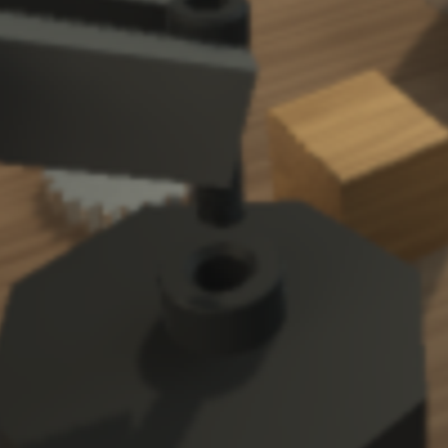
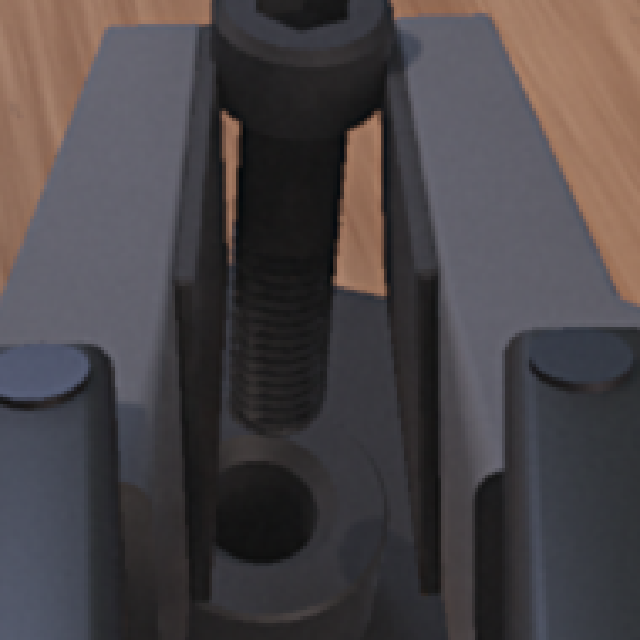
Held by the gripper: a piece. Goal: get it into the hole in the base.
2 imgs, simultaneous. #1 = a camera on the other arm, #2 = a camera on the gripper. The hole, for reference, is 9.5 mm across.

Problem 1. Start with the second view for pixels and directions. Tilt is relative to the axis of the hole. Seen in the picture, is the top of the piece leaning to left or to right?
left
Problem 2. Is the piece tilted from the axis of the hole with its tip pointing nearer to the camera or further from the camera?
nearer
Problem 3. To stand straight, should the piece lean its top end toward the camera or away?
toward
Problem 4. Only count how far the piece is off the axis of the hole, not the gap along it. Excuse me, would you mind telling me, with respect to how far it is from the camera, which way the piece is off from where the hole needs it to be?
Too far from the camera
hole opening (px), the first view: (220, 267)
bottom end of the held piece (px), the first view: (221, 214)
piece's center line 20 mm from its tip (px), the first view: (214, 109)
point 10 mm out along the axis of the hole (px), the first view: (214, 220)
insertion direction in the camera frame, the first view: [0.07, 0.81, 0.58]
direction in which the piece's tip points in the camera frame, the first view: [0.03, 0.84, 0.54]
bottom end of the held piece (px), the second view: (273, 398)
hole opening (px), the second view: (261, 499)
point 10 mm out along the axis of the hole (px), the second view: (272, 419)
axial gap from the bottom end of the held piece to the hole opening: 10.8 mm
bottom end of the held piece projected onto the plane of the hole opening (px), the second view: (261, 485)
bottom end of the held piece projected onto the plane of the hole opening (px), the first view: (227, 266)
